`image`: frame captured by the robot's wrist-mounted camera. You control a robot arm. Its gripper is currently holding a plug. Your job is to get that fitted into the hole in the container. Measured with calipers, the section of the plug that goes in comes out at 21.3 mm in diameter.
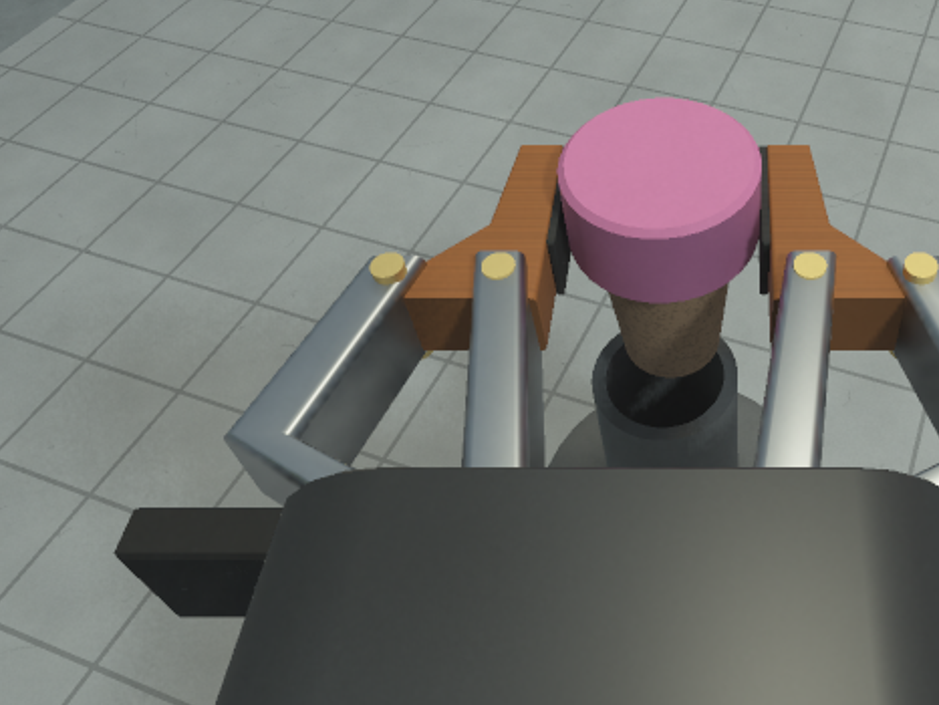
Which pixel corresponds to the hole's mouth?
x=665, y=375

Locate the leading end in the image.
x=672, y=337

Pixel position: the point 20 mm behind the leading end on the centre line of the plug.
x=667, y=264

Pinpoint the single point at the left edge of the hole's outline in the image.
x=605, y=381

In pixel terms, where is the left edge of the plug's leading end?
x=625, y=342

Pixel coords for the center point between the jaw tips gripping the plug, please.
x=666, y=172

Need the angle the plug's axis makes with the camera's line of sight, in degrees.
37

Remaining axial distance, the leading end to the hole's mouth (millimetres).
9 mm

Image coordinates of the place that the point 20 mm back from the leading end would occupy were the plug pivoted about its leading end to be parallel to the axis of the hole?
x=666, y=264

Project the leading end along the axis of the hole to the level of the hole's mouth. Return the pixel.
x=674, y=366

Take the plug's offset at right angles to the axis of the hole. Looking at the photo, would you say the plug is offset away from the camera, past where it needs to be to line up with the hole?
Yes

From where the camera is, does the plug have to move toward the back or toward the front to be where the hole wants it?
front

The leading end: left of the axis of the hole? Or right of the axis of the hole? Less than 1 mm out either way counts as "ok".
Right

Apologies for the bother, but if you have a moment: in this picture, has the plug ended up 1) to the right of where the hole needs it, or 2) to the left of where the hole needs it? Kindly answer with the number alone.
1
